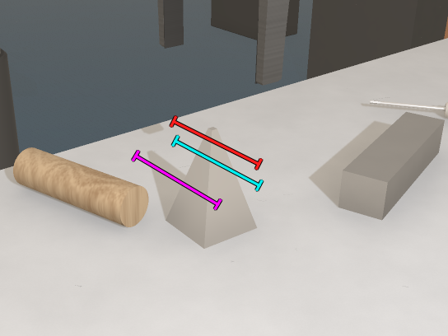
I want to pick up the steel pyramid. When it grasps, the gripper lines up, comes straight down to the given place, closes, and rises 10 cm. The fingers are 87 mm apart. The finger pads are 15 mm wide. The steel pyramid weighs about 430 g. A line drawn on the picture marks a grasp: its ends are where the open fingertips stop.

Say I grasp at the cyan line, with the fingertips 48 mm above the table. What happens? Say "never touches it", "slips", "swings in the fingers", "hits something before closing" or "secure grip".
secure grip
